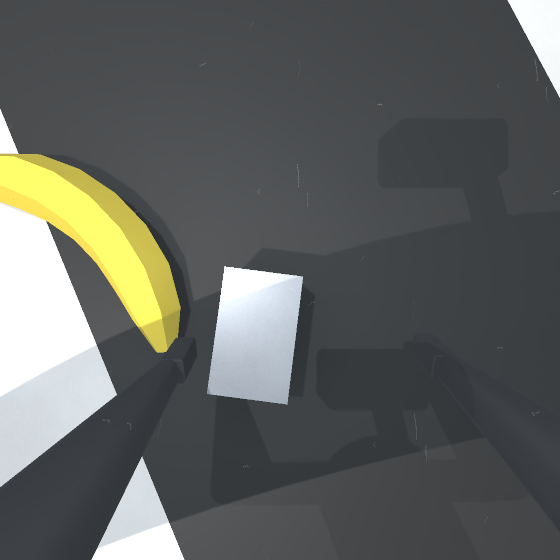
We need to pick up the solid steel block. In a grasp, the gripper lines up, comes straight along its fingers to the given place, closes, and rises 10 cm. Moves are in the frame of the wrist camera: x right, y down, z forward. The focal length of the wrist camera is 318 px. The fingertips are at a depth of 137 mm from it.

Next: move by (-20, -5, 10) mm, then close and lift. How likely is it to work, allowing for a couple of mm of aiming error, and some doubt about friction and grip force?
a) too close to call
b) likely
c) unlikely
b

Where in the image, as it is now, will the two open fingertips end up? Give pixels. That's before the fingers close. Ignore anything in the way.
(158, 331) and (358, 328)
